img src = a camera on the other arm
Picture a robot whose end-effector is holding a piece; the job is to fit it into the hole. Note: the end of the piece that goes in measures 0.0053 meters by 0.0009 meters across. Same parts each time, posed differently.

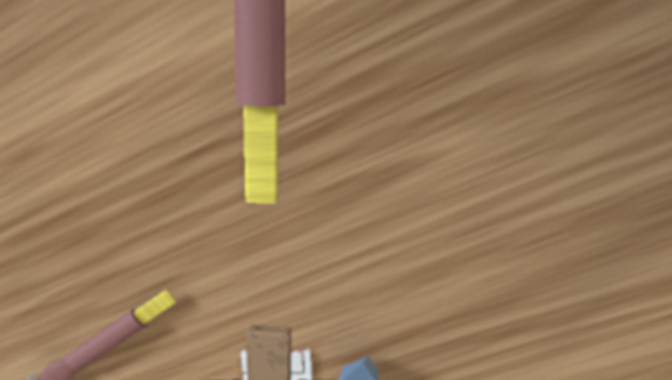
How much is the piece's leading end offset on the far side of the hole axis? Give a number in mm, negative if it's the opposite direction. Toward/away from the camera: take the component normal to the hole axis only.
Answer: -6
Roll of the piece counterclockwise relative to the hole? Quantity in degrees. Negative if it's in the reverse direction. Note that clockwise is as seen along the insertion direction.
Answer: 0
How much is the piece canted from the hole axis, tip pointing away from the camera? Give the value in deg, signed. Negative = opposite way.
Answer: 0

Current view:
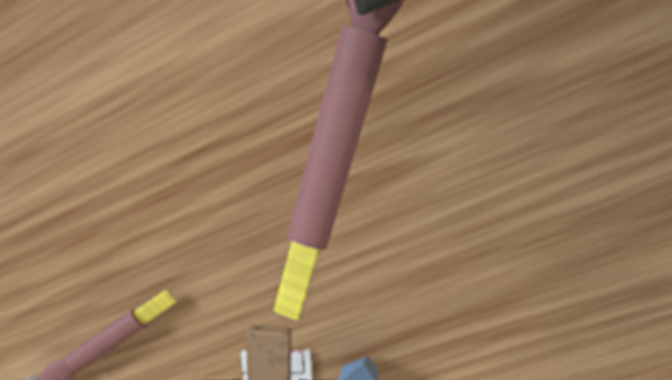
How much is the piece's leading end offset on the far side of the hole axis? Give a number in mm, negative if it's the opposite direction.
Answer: -1
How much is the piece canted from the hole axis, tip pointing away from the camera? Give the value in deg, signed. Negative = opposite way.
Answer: +2

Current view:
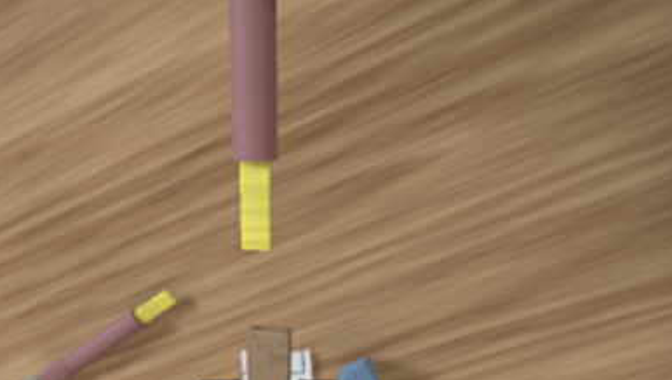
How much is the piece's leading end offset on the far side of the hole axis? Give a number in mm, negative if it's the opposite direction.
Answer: -3
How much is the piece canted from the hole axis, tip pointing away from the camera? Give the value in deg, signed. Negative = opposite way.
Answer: -5

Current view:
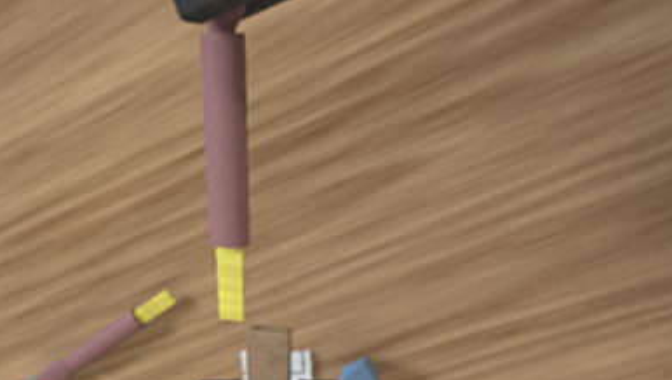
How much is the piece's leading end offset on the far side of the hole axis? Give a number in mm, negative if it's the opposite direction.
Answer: +2
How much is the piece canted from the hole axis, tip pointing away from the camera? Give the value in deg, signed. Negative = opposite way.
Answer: 0

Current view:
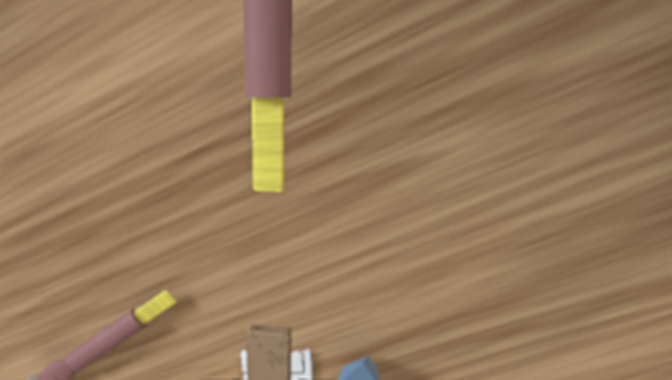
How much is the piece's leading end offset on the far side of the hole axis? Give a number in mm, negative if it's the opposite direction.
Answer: 0
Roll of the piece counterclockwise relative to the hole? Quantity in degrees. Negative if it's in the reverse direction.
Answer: 0
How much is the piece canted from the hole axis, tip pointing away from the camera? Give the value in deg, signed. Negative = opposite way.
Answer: 0

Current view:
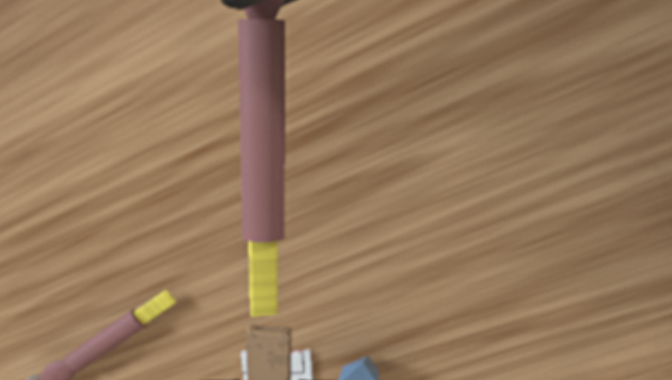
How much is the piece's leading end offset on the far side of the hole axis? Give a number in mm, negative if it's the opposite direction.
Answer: -1
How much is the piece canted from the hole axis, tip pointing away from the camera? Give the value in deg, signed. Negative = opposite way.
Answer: 0

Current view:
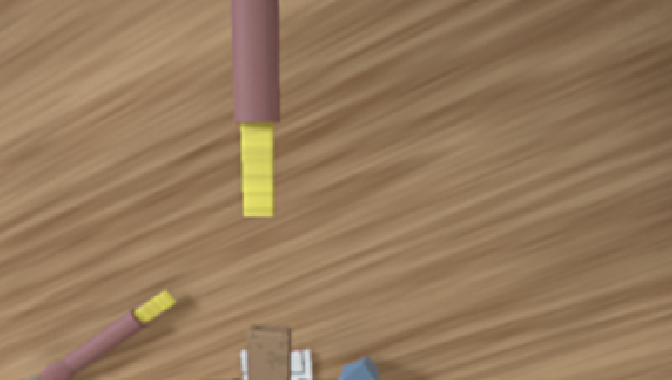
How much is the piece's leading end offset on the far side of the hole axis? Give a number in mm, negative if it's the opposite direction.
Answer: -3
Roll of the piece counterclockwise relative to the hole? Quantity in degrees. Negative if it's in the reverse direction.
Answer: 0
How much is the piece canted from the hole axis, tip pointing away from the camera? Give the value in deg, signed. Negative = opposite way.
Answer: -8

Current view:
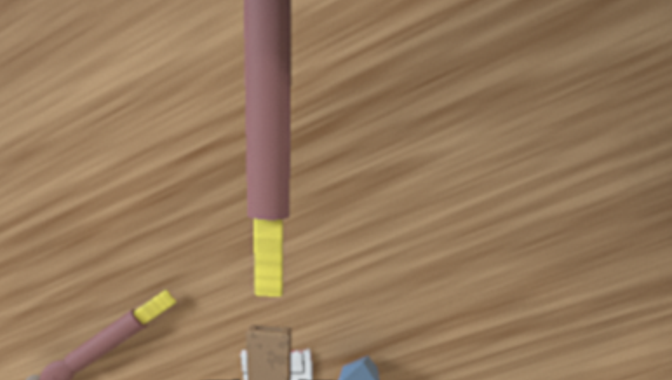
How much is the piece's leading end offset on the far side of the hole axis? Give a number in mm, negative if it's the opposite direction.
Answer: 0
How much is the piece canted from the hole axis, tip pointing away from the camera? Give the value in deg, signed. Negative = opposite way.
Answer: 0
